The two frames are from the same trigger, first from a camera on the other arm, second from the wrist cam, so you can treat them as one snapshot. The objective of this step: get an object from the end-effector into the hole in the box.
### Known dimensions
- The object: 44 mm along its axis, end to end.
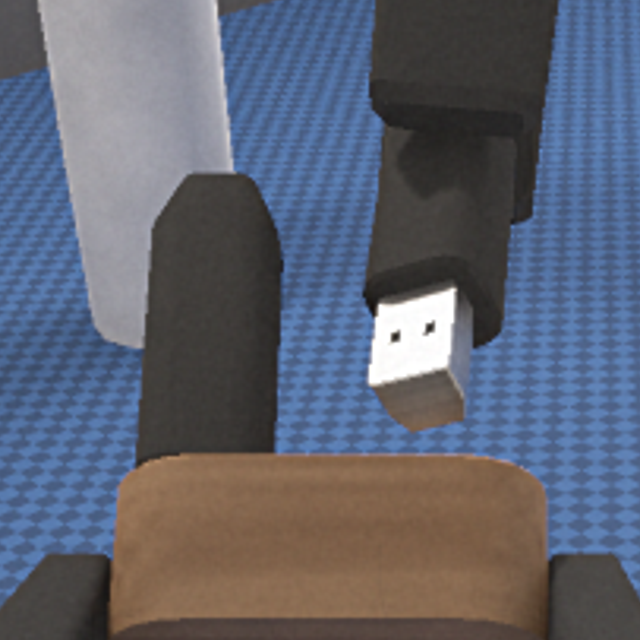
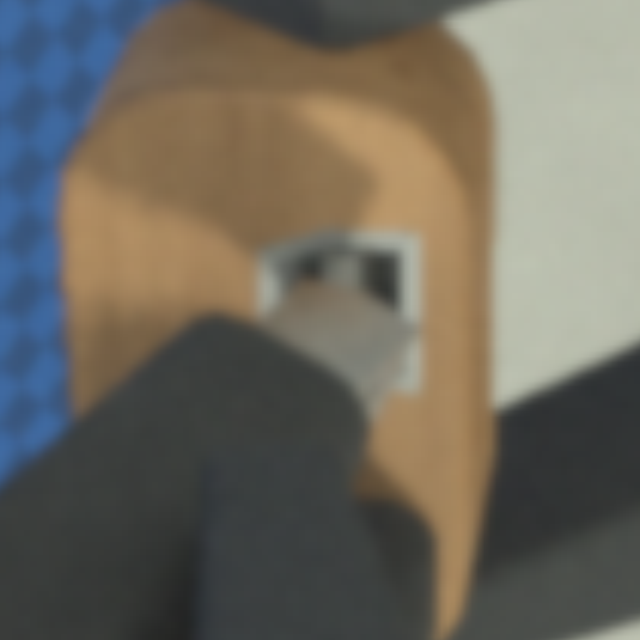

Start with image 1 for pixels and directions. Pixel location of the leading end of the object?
(423, 402)
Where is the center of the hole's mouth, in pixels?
(402, 490)
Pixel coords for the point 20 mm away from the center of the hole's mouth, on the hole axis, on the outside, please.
(405, 304)
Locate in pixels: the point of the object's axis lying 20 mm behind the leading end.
(439, 257)
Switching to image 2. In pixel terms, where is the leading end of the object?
(341, 348)
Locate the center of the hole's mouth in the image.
(340, 309)
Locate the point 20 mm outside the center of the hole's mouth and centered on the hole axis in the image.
(289, 474)
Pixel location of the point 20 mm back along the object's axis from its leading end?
(195, 489)
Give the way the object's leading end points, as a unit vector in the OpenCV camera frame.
[0.38, -0.43, 0.82]
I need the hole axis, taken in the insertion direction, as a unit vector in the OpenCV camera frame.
[0.14, -0.52, 0.84]
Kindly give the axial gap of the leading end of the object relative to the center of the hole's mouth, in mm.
9
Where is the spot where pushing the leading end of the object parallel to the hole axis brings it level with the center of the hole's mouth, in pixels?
(361, 282)
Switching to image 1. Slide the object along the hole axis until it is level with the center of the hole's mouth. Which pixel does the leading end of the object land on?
(422, 484)
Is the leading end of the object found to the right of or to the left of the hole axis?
Right
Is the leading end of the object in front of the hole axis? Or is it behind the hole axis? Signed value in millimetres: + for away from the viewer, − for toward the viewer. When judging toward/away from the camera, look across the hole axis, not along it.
-1
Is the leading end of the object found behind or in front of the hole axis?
In front
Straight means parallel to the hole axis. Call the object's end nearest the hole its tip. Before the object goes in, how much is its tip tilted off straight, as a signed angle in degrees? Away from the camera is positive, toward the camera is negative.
-14°
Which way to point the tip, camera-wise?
Away from the camera.
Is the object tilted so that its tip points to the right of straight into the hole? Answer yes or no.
no
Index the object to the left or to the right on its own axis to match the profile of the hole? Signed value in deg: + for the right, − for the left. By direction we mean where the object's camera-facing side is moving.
+23
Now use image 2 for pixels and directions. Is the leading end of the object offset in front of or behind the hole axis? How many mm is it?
2 mm in front
